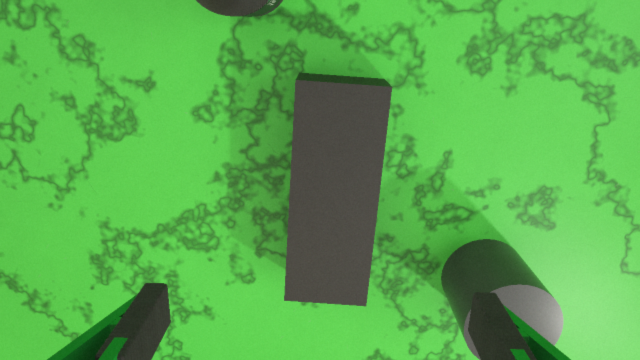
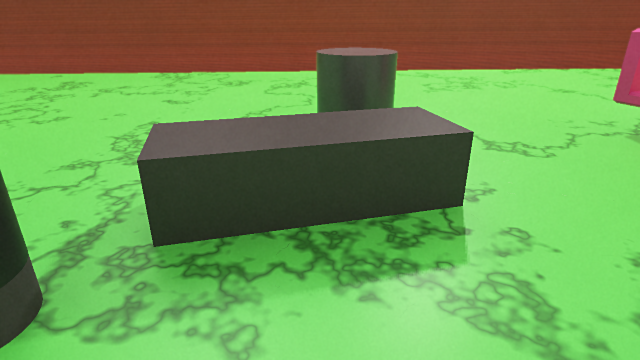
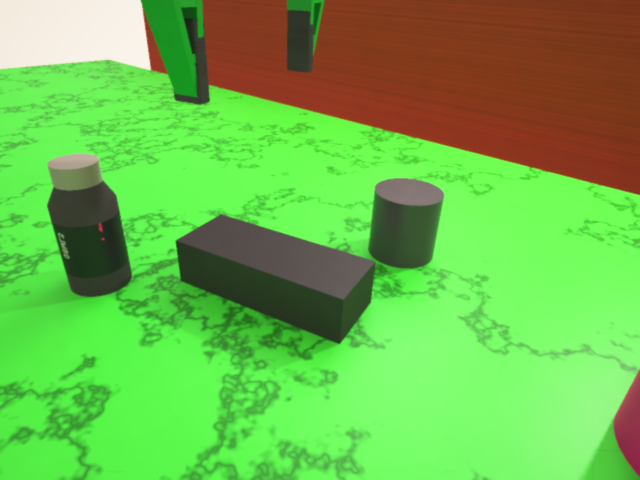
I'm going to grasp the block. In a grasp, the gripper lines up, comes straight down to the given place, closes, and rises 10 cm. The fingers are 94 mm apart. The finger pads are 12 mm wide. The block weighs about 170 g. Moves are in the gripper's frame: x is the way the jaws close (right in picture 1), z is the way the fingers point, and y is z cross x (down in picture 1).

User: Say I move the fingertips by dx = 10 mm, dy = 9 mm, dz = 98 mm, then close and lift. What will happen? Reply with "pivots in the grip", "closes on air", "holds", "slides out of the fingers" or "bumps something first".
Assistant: closes on air

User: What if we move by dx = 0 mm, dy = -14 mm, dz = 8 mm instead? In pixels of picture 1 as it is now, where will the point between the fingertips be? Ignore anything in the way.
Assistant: (320, 255)

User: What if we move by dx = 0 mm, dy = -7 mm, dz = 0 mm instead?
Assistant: (320, 287)

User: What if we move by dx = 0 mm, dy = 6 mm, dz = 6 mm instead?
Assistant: (319, 314)
